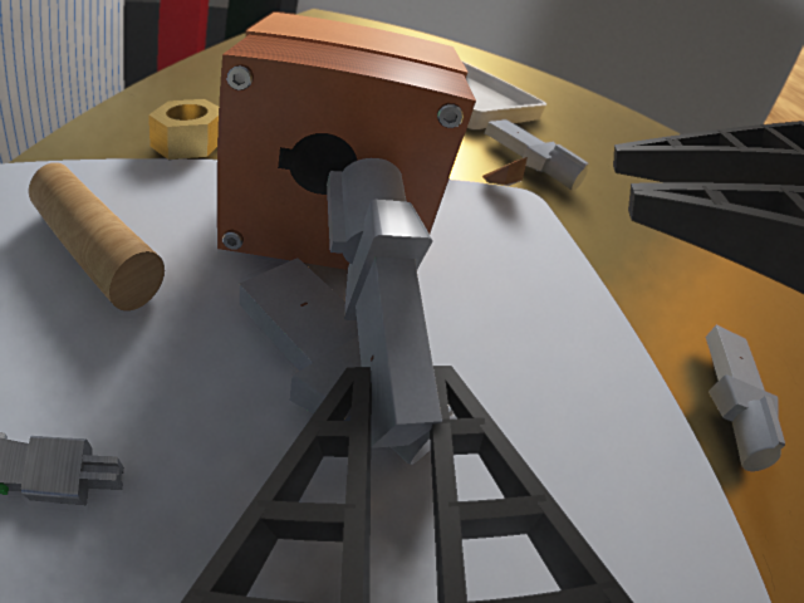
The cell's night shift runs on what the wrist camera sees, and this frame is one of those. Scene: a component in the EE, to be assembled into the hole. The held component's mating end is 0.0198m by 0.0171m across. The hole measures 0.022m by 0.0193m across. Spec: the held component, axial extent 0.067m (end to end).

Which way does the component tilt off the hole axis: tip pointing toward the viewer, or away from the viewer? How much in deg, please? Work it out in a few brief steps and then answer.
Tip at (369, 179)
50 mm back along its center line: (392, 355)
If it were straight, that would be at (360, 315)
The difference has a component of 46.0 px away from the viewer
At about 3.42 px/mm, that's 46.0 / 3.42 = 13.5 mm
Its tail end leans asin(13.5 / 50) = 16° that way, so its tip points toward the viewer
=> toward, 16°
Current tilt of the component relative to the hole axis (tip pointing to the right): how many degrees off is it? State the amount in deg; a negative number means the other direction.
-10
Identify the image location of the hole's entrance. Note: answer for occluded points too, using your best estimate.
(322, 164)
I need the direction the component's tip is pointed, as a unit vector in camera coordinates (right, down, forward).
[-0.13, -0.88, 0.47]
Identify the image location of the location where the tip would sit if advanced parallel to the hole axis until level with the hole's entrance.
(370, 172)
